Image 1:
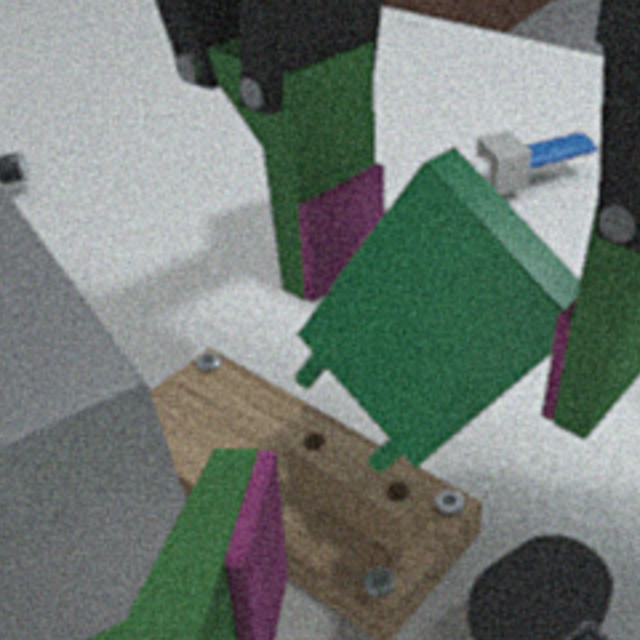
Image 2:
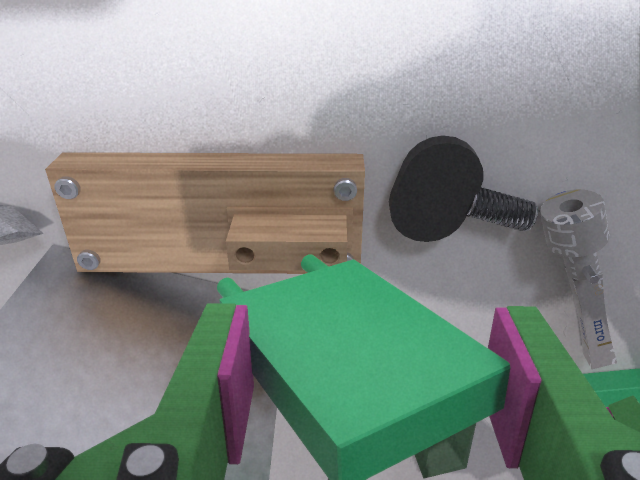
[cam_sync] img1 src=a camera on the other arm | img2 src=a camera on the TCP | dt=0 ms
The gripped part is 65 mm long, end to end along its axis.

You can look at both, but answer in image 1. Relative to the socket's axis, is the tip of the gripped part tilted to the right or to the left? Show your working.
Tip at [339, 421]
50 mm back along its center line: [465, 288]
If it were straight, that would be at [317, 222]
The difference has a component of 138.5 px to the right
At about 5.87 px/mm, that's 138.5 / 5.87 = 23.6 mm
Its back end leans asin(23.6 / 50) = 28° that way, so its tip points to the left
So: Left

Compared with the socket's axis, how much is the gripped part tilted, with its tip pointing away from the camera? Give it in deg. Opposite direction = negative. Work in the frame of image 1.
16

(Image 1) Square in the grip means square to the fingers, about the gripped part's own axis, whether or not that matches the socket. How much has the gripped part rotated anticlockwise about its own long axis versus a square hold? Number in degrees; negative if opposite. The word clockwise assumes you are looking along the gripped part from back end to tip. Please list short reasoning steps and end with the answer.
Across its tip, its midline runs from [296, 372] to [384, 471]
Square in the fingers, that would run from [298, 371] to [382, 473]
So it's rolled about 3° anticlockwise
So: 3

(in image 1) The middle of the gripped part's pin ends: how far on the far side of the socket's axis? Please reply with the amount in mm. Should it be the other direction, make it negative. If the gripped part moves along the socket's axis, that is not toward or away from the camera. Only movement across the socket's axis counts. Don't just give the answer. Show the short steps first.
Image 1: tip at [339, 421], socket at [353, 465]
Image 2: tip at [267, 273], socket at [287, 256]
Let g be the gap along the axis, d the offset away from image 1's camera, and s the offset to the right in image 1
s ≈ -1.9 mm
In image 1 it looks 9.4 mm out along the axis: 0.65 g + 0.76 d + 0.01 s = 9.4
In image 2 it looks 5.0 mm out along the axis: 0.57 g - 0.49 d - 0.66 s = 5.0
Solving: g = 9.9 mm, d = 3.9 mm
So: 3.9
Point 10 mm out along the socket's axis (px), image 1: [350, 434]
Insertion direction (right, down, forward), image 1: [0.02, 0.74, 0.67]
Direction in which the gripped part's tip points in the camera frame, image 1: [-0.49, 0.51, 0.71]
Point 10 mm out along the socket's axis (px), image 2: [284, 278]
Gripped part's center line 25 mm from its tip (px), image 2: [314, 315]
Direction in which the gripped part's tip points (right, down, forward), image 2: [-0.49, -0.33, 0.81]
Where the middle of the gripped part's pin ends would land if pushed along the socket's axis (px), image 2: [271, 251]
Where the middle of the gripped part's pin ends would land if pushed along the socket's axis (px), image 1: [343, 452]
